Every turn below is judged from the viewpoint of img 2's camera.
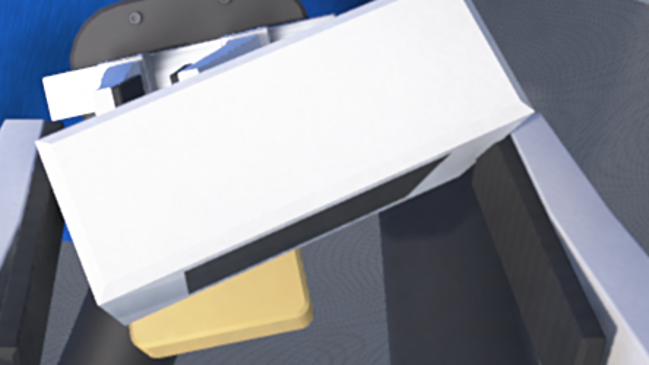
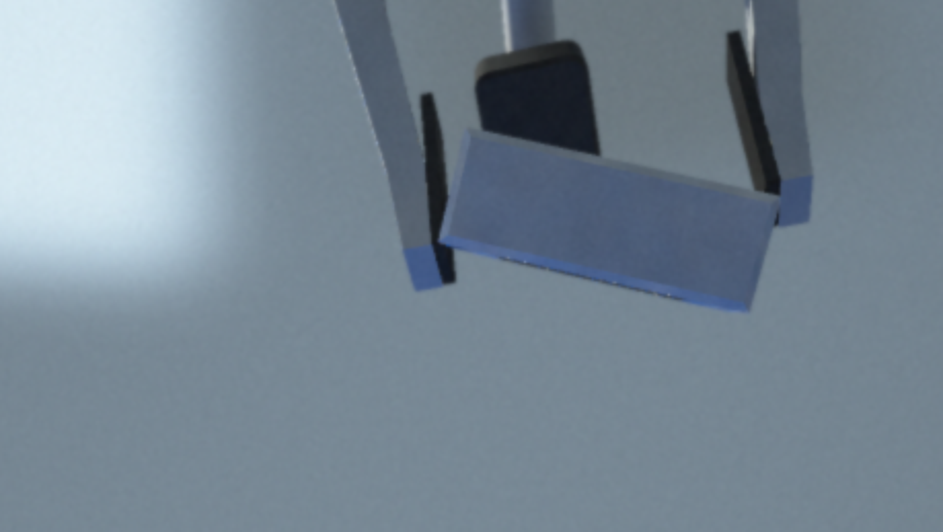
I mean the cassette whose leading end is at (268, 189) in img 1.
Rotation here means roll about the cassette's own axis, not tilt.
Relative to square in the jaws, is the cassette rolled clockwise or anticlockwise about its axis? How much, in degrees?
clockwise, 23°
